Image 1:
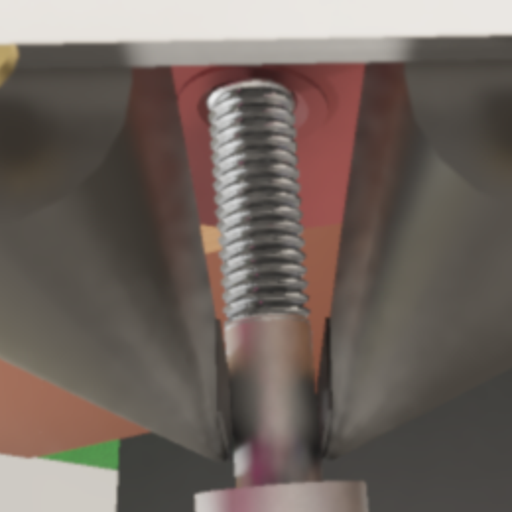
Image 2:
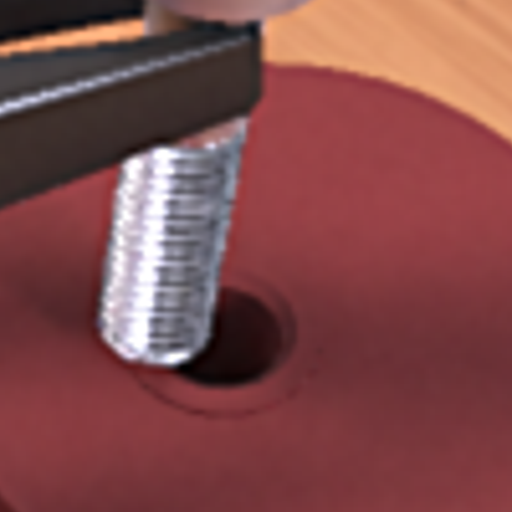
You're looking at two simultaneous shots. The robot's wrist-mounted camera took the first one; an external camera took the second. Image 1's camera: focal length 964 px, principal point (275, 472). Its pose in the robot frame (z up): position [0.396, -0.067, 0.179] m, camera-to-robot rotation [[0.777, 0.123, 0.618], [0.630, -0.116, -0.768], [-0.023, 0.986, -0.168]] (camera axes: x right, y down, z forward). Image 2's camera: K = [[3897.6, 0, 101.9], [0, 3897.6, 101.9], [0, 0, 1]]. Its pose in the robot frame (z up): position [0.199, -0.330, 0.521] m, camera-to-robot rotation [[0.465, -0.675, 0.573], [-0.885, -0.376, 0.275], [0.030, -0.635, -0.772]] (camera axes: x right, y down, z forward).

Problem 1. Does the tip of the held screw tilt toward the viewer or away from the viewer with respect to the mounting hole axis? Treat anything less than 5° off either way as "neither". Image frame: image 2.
toward

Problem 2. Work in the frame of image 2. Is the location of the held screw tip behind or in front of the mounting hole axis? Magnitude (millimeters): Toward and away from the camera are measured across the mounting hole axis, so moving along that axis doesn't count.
in front, 3 mm

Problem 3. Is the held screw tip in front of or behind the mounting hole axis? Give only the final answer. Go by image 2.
in front

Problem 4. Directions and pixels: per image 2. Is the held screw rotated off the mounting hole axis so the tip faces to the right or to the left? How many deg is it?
left, 4°

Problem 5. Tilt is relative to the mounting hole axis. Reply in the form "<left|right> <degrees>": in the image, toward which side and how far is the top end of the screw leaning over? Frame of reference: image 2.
right 4

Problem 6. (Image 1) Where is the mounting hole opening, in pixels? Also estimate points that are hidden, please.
(252, 110)

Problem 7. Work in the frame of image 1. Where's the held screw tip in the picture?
(250, 97)

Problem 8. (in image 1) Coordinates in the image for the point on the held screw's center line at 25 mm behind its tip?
(260, 230)

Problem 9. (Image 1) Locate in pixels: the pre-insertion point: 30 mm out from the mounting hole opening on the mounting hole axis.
(248, 257)

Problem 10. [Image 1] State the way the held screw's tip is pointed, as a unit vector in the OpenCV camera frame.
[-0.08, -0.99, 0.07]

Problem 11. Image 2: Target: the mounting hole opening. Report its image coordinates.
(220, 327)

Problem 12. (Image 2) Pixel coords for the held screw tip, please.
(152, 325)

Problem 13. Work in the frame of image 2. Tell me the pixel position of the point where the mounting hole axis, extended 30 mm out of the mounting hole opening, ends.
(232, 196)

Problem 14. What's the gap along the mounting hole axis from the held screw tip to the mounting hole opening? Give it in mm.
3 mm

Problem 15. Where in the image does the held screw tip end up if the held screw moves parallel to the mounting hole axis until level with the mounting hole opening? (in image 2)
(152, 338)

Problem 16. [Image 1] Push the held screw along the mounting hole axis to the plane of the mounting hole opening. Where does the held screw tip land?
(251, 82)

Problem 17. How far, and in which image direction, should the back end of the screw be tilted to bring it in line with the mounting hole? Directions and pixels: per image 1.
6° to the left

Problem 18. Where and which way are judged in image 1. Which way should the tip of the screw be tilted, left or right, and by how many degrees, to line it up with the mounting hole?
Right, 6 degrees
